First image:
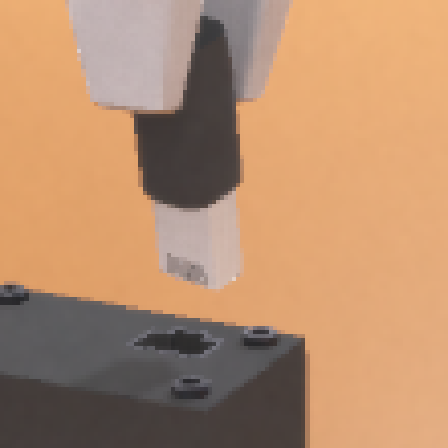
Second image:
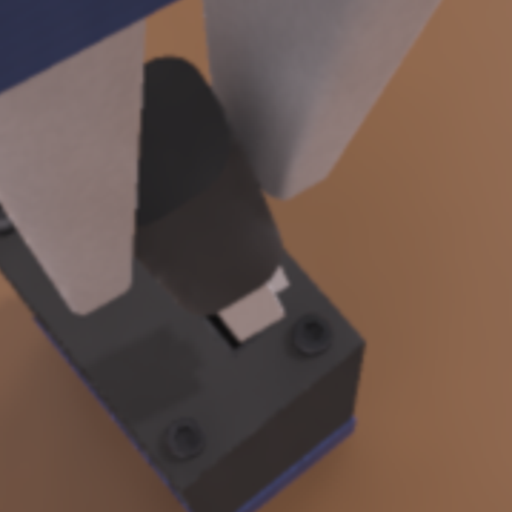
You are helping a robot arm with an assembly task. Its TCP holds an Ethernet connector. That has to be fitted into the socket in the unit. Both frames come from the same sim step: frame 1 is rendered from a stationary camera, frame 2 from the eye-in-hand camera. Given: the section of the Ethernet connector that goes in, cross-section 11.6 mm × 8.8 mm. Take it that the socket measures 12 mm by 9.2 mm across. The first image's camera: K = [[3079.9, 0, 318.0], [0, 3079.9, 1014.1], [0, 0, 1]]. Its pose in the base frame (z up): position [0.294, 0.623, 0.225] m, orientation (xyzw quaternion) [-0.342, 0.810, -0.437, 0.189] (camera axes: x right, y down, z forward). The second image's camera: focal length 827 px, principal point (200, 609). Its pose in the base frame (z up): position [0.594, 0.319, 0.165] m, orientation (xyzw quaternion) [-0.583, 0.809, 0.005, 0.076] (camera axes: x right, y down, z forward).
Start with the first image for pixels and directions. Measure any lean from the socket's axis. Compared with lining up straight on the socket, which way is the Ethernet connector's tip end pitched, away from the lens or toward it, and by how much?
Away from the lens, 10°

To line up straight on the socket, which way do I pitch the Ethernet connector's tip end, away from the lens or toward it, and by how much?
Toward the lens, 10°

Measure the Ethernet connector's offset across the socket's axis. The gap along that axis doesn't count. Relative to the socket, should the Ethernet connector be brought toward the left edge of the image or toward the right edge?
It should be brought toward the left edge.

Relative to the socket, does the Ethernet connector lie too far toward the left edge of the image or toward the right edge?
It lies too far toward the right edge.

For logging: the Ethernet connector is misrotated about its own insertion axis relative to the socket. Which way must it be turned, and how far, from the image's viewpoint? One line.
counterclockwise 13 degrees

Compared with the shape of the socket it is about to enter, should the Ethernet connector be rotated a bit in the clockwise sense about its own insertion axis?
No

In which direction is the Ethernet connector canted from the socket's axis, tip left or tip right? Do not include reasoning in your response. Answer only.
Right

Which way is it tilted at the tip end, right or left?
right

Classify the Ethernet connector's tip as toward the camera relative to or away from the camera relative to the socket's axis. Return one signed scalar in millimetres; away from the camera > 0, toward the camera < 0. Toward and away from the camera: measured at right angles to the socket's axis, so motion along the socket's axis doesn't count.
-2

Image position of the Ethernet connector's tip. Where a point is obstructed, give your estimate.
(201, 273)

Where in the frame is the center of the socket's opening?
(175, 344)

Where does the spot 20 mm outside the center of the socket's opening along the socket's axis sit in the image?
(171, 221)

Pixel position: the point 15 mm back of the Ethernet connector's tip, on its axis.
(192, 186)

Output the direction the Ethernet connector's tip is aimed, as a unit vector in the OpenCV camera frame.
[0.07, 0.73, 0.68]

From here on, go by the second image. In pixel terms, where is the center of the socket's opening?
(227, 306)

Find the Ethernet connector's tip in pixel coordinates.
(244, 291)

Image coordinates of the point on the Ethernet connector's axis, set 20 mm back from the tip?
(207, 232)

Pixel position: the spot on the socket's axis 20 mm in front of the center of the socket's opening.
(212, 235)

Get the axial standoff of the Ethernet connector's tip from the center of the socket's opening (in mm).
12

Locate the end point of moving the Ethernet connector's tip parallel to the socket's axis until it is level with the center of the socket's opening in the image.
(250, 329)

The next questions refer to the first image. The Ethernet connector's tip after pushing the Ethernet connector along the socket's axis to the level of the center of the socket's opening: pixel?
(204, 347)

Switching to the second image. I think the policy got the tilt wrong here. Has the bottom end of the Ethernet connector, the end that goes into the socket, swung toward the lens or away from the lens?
away

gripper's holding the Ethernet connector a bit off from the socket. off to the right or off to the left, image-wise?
to the right

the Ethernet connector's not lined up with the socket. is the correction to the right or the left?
to the left
